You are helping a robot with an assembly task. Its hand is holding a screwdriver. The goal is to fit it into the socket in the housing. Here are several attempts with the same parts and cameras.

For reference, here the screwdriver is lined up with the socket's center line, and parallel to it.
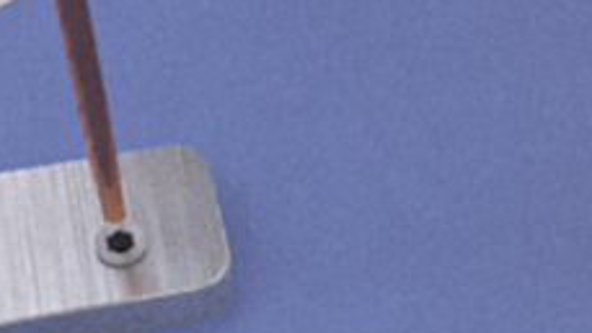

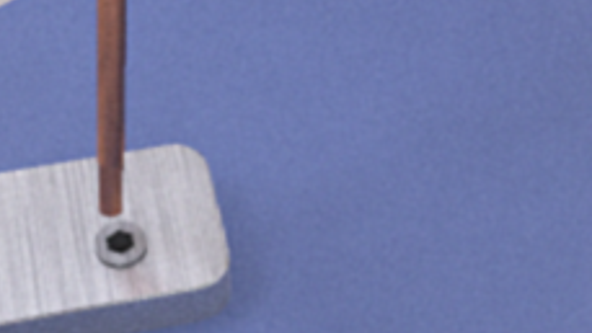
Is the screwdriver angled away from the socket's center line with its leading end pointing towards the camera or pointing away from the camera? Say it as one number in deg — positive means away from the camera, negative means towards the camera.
-16

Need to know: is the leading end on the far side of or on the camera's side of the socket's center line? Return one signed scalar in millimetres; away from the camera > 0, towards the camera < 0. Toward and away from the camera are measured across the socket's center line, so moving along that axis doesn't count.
+2.1

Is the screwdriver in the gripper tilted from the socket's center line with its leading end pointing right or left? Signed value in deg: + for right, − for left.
-10

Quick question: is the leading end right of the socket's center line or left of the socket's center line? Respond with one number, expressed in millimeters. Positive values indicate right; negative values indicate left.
-0.5

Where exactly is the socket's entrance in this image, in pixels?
(120, 242)

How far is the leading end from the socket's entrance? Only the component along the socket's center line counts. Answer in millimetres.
6.1 mm

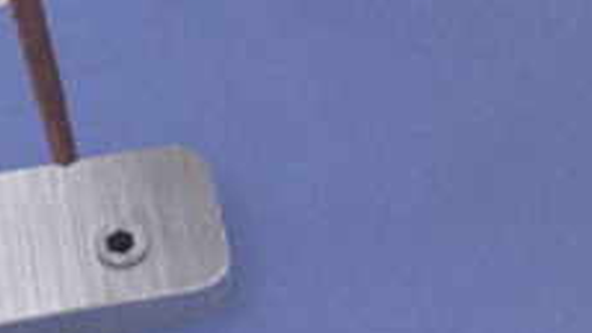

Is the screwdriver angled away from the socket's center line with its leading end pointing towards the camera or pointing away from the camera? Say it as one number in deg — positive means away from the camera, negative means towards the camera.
-8

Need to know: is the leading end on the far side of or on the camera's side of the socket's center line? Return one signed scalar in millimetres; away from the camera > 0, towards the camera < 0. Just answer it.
+2.3

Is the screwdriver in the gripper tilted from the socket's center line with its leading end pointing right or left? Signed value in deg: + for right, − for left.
+1

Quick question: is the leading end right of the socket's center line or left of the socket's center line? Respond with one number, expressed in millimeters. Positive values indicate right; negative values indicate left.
-5.5

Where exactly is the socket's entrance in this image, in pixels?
(120, 242)

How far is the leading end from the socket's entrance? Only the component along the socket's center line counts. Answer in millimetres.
21.3 mm

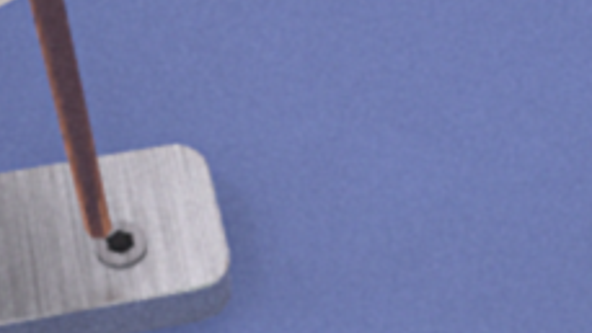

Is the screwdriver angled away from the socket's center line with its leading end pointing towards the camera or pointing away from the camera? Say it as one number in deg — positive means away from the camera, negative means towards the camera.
0

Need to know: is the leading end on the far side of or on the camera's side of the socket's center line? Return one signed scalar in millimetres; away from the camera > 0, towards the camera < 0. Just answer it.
-2.7

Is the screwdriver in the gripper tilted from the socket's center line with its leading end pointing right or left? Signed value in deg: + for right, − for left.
0

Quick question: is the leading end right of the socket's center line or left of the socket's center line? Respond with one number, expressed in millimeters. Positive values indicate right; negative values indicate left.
-3.0

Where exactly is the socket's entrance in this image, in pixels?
(120, 242)

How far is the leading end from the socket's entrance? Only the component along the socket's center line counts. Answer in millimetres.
8.4 mm

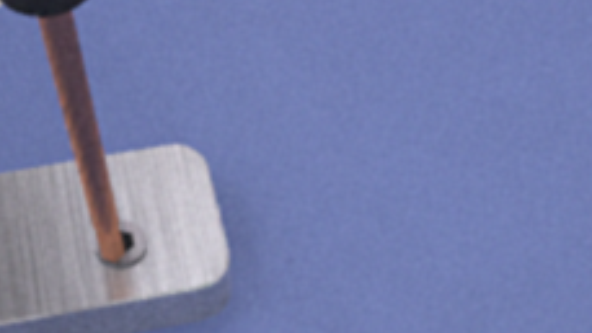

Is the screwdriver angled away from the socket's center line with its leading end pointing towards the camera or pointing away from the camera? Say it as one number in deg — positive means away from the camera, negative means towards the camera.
+6

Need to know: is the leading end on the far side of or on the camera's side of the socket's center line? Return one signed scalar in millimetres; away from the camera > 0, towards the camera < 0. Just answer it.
-2.2

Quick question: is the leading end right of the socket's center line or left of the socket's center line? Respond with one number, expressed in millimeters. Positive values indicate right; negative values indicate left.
-1.5

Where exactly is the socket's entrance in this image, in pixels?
(120, 242)

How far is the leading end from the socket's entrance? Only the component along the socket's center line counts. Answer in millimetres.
0.9 mm

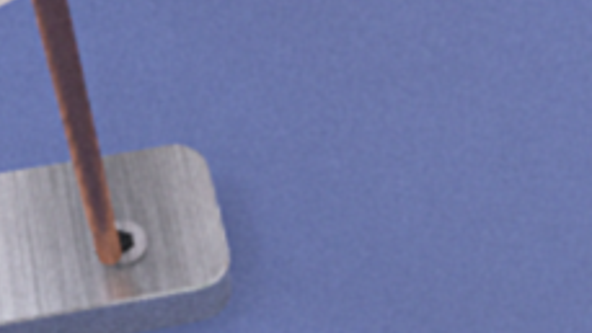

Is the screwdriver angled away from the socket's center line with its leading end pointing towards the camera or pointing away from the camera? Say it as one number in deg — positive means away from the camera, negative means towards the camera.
+2

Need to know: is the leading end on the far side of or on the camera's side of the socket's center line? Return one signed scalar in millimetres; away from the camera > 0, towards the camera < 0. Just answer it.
-2.9

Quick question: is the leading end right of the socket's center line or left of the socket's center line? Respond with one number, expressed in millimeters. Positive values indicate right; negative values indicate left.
-2.2

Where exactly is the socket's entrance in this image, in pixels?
(120, 242)

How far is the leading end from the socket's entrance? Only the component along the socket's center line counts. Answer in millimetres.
1.0 mm

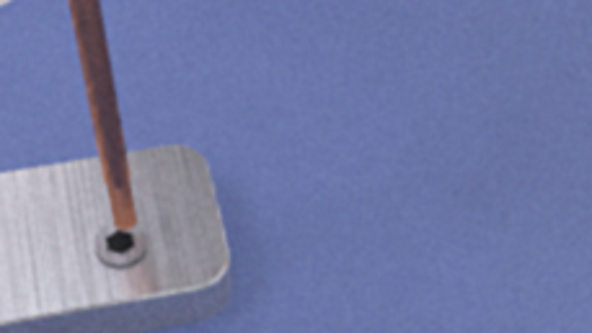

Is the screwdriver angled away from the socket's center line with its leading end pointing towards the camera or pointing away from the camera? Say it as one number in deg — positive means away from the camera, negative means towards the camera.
-9

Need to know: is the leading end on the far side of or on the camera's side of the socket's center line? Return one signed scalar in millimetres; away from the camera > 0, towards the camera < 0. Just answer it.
+1.4

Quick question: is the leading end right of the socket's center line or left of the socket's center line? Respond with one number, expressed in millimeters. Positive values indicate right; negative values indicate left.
+1.5

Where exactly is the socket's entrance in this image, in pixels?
(120, 242)

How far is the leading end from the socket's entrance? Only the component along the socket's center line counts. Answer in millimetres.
3.2 mm

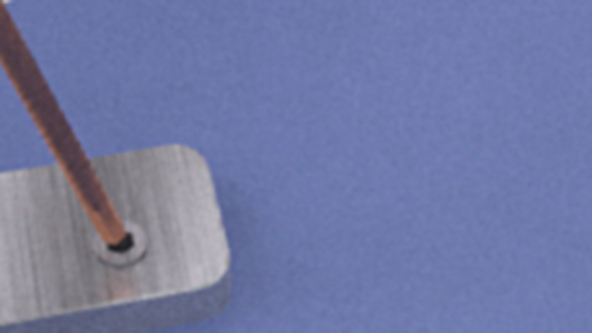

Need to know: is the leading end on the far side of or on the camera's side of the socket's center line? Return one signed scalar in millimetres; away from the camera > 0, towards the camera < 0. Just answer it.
-1.5

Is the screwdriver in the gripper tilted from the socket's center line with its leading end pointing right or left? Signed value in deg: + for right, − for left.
+11

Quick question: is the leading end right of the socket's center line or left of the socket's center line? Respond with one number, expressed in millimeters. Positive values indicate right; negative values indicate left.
-0.7

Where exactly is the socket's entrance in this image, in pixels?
(120, 242)

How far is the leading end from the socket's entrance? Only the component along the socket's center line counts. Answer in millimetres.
4.5 mm
